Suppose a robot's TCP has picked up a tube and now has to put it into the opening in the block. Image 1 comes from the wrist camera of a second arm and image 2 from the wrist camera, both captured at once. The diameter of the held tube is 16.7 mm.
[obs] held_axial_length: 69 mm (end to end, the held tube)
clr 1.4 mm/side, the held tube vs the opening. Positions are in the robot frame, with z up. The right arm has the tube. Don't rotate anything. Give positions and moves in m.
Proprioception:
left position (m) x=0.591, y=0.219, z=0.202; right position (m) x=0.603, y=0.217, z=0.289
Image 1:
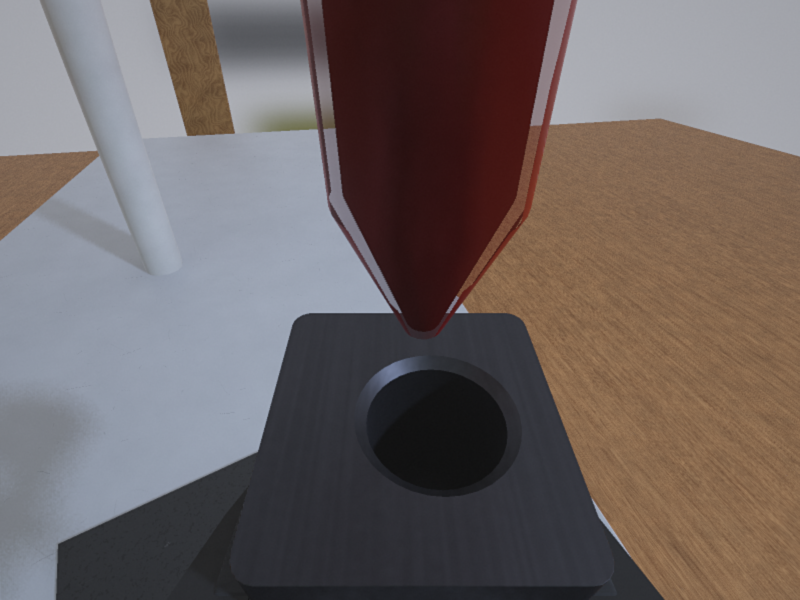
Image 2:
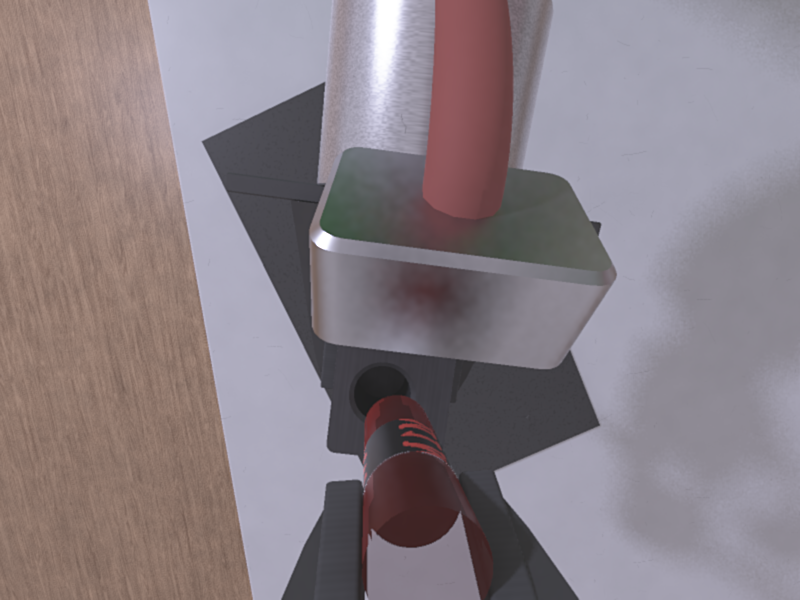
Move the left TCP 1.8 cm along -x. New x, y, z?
x=0.573, y=0.219, z=0.202
